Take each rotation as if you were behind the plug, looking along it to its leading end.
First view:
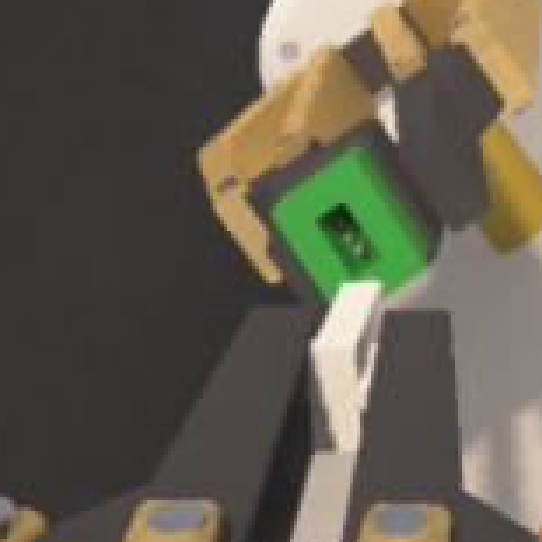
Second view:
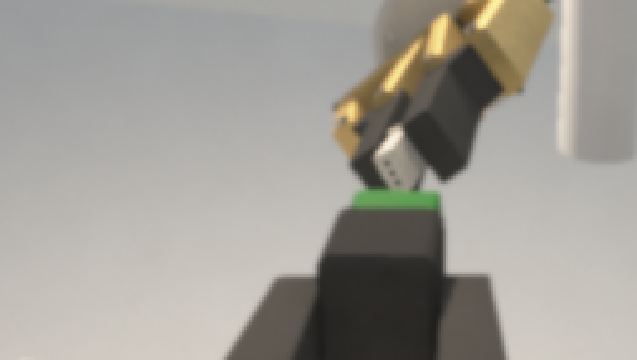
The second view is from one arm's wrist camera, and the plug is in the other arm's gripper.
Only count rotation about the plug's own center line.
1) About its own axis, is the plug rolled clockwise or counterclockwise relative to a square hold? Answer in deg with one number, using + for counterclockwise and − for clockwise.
6
